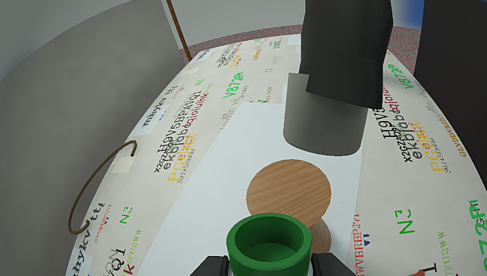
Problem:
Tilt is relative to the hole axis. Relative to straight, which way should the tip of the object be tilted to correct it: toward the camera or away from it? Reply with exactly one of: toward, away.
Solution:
toward

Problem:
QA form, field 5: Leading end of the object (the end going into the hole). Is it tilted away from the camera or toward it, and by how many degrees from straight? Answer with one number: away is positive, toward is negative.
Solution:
3°

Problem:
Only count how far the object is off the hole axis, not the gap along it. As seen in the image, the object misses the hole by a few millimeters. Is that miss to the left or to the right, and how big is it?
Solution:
To the right, 11.6 mm

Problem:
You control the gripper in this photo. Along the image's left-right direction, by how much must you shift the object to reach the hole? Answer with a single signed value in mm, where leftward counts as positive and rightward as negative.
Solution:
+11.6 mm

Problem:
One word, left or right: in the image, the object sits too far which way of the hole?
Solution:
right

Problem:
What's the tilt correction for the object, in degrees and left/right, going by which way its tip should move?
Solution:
5° right

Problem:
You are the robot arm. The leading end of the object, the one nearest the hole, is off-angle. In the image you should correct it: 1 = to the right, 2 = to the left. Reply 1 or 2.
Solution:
1

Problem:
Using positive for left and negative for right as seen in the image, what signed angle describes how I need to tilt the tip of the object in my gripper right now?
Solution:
-5°

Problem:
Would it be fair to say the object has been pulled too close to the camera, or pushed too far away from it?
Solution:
pushed

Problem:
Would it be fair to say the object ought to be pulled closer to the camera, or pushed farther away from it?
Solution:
pulled

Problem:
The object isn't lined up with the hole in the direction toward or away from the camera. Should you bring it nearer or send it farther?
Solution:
Nearer
